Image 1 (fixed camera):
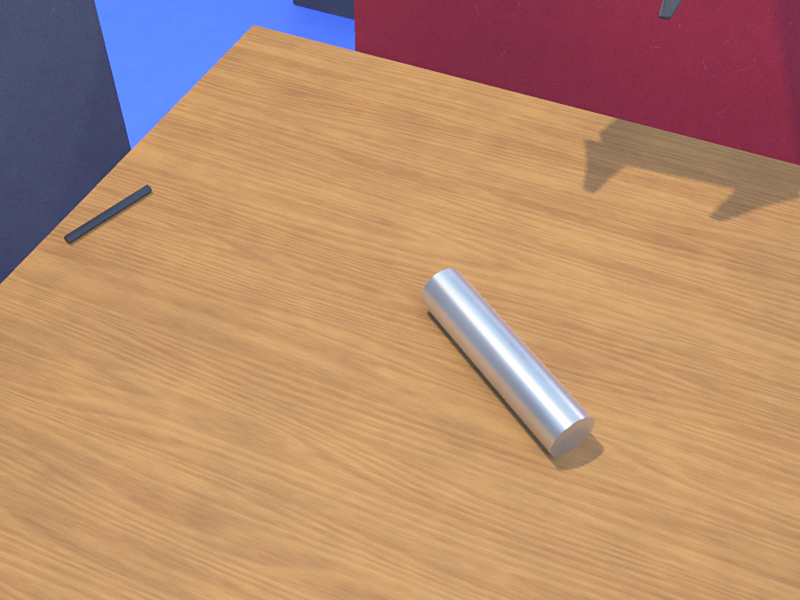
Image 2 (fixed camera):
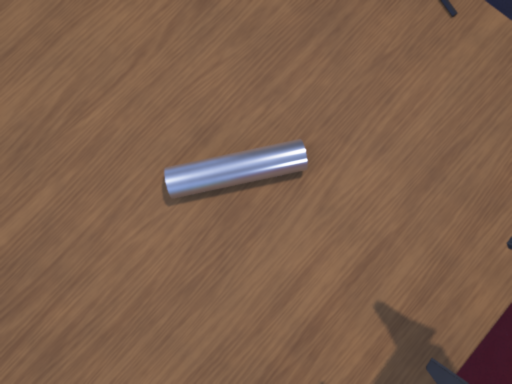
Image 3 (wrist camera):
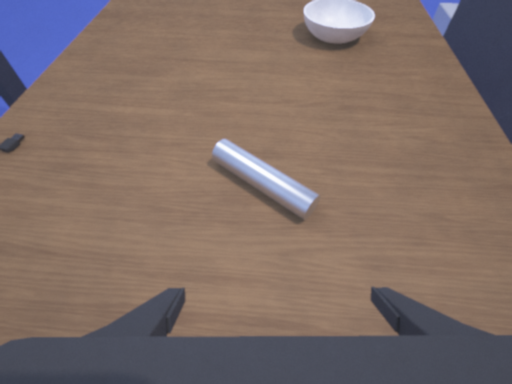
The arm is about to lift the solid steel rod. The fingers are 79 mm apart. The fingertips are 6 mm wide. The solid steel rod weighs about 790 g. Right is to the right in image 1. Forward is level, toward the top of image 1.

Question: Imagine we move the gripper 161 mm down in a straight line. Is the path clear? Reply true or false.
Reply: false
